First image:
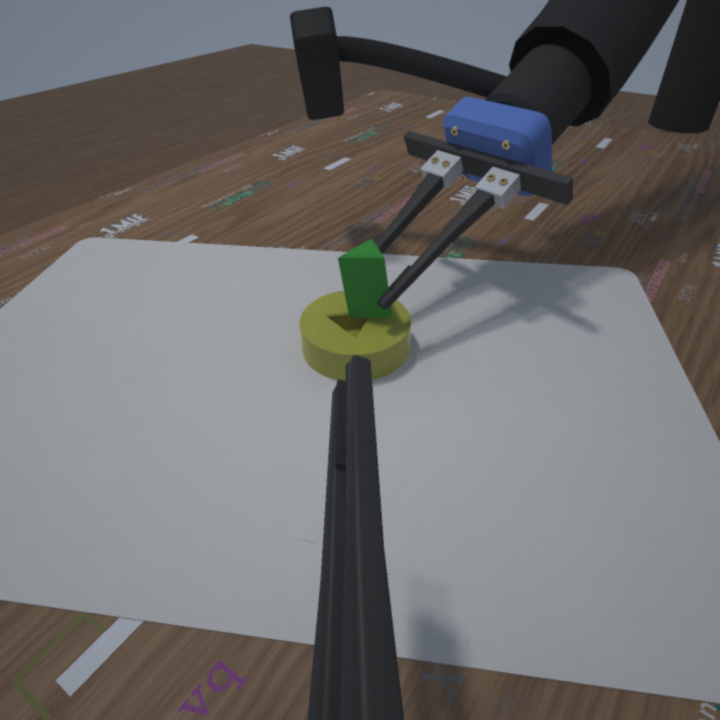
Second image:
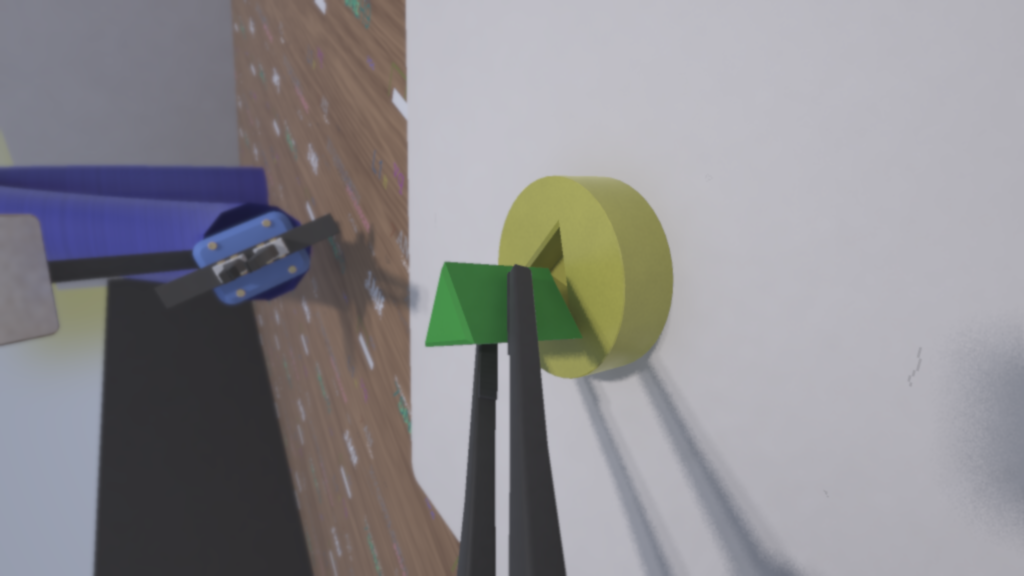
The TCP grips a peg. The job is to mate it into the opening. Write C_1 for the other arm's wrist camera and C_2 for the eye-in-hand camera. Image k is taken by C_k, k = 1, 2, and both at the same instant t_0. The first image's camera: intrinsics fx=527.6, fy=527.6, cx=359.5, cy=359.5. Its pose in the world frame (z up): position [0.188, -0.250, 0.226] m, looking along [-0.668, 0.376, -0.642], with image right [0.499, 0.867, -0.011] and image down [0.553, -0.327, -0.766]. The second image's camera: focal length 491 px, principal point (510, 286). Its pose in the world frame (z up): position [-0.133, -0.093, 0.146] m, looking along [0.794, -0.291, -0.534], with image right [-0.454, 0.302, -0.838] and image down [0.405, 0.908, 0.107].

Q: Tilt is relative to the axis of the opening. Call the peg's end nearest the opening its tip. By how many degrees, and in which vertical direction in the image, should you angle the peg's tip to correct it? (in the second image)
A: 7° up
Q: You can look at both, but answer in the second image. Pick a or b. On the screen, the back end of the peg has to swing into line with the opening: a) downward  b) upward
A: a
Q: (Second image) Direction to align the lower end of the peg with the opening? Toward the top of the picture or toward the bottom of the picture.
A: up
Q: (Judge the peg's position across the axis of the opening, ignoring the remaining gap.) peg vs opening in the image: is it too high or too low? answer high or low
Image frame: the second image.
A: low
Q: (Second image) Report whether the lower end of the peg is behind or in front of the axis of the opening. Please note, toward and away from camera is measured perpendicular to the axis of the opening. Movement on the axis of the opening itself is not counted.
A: in front
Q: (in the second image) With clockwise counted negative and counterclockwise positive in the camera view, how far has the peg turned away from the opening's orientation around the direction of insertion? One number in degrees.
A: +34°
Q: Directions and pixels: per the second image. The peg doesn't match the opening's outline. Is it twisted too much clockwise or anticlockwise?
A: anticlockwise
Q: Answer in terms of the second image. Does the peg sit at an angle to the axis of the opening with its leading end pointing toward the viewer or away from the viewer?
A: away
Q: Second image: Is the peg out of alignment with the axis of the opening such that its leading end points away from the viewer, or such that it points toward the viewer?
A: away
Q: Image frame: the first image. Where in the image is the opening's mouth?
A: (351, 320)
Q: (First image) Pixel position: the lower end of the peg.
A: (374, 312)
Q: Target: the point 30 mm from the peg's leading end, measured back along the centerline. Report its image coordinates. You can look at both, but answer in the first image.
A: (366, 263)
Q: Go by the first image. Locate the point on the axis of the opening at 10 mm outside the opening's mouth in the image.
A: (351, 305)
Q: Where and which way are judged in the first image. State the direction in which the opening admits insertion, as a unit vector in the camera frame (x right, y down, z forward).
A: [0.01, 0.77, 0.64]
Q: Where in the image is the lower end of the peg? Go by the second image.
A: (554, 315)
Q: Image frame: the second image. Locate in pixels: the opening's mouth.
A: (547, 271)
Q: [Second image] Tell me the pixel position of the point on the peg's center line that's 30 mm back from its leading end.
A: (469, 316)
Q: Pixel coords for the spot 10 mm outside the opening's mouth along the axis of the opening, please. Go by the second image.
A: (520, 274)
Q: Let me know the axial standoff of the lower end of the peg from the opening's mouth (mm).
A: 1.9 mm
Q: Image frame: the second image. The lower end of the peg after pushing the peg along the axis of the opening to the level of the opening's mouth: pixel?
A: (559, 314)
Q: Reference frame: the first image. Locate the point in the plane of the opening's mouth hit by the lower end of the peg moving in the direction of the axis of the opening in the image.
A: (374, 314)
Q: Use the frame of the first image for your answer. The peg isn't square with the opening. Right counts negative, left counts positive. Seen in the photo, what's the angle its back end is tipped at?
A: 8°
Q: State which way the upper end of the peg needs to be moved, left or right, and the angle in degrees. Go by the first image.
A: Right, 8 degrees
